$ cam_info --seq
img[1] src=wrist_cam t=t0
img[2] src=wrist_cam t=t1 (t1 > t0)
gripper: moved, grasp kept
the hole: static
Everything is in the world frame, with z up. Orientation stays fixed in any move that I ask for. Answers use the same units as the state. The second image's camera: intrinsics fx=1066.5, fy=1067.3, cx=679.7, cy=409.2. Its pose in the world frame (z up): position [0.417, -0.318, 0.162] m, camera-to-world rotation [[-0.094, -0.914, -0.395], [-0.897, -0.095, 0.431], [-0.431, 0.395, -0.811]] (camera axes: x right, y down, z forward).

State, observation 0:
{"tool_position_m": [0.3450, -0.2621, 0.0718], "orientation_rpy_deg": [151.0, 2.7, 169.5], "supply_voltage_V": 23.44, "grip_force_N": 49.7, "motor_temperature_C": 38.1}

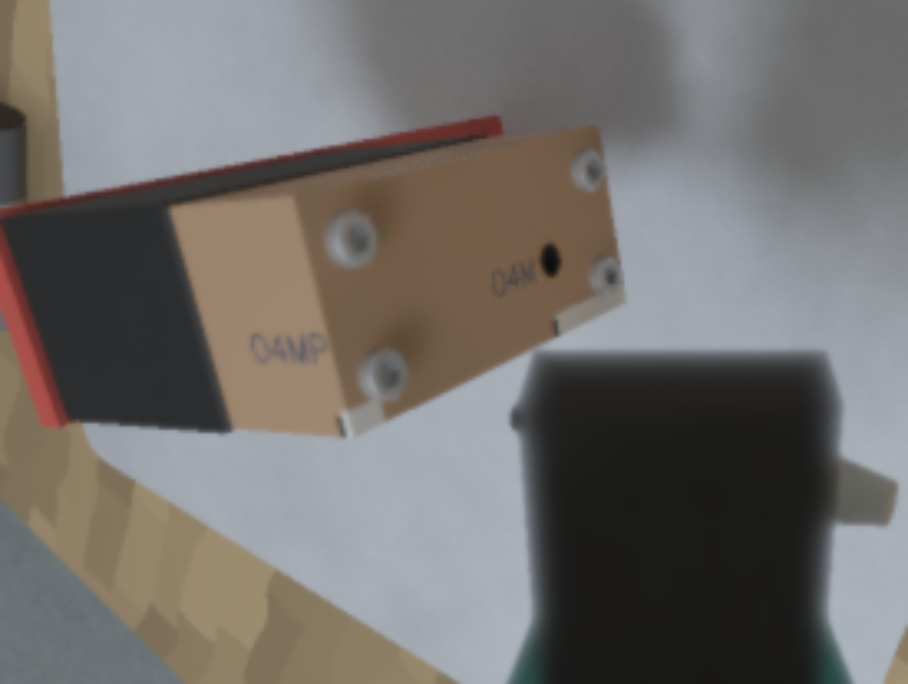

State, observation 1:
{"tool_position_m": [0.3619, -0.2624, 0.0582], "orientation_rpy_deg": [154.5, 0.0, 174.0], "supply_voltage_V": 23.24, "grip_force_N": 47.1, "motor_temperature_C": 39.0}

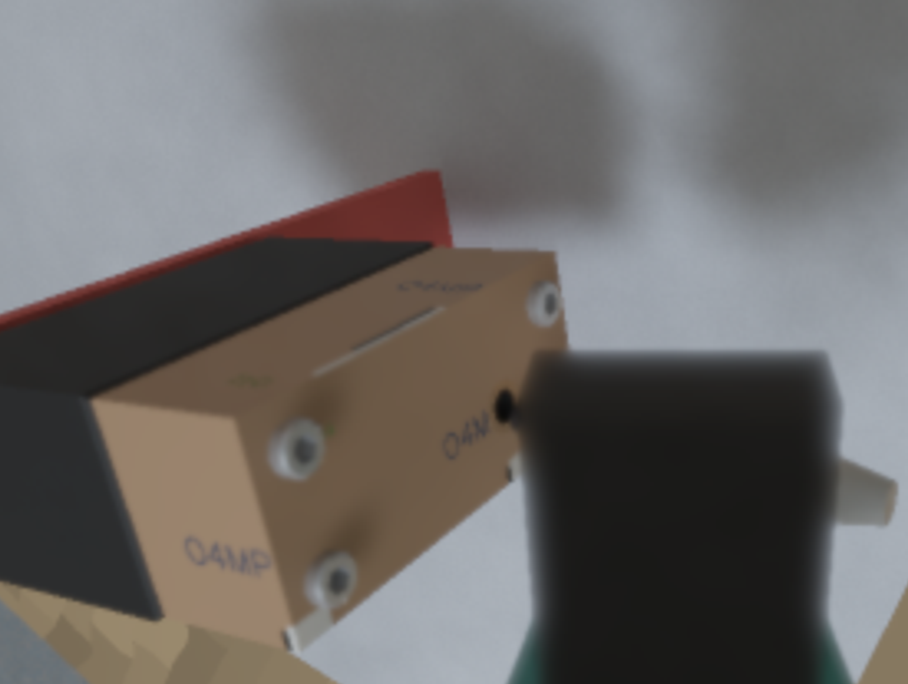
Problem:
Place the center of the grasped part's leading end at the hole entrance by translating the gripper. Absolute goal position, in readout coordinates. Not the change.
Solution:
[0.3632, -0.2612, 0.0587]
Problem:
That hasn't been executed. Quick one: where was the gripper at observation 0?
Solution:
[0.3450, -0.2621, 0.0718]
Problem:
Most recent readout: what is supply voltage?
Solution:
23.24 V
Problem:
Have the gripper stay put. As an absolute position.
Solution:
[0.3619, -0.2624, 0.0582]
